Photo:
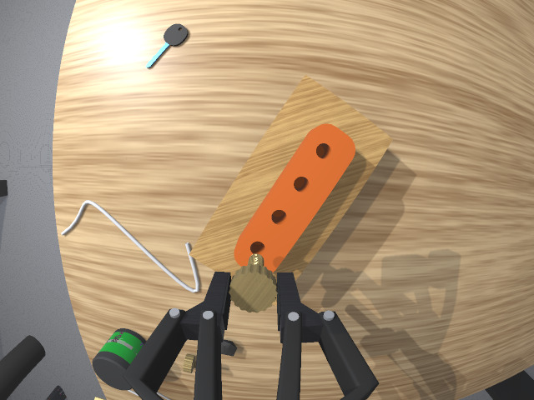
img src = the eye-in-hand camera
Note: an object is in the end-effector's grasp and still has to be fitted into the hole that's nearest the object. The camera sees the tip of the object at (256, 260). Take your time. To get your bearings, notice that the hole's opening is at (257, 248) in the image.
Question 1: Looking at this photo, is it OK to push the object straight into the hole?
Yes. It's lined up and straight, so slide it straight in.
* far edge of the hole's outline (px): (256, 255)
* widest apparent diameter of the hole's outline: 15 px
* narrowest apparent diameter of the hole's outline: 14 px
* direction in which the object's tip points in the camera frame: [0.00, -0.17, 0.99]
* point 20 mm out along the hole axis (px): (256, 258)
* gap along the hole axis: 22.5 mm
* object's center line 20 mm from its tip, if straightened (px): (254, 273)
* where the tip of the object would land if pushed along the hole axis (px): (257, 248)
